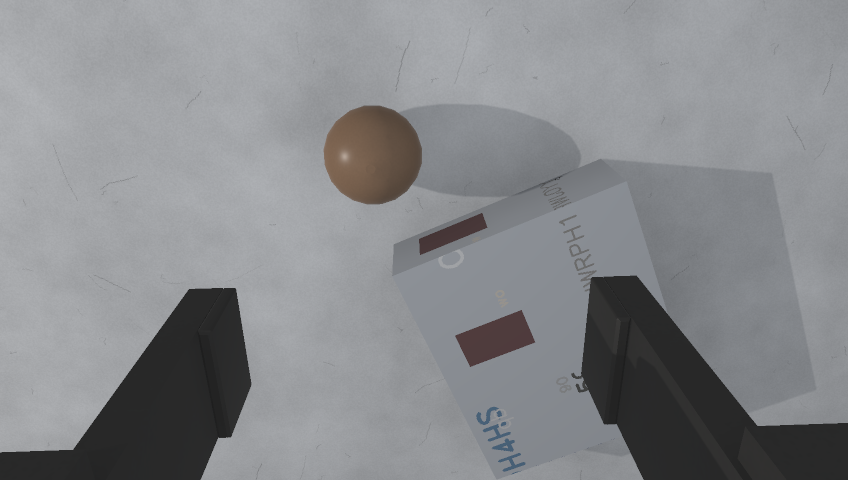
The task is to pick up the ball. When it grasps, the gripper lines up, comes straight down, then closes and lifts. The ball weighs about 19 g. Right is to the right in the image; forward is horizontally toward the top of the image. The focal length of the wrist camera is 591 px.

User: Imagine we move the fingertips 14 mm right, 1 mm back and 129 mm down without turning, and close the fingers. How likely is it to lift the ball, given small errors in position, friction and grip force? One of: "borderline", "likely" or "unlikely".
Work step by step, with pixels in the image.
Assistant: Open fingertips: [364, 159] and [527, 154]
Their height above the table: 29 mm
Way in: a finger hits the ball at [361, 170].
Answer: unlikely
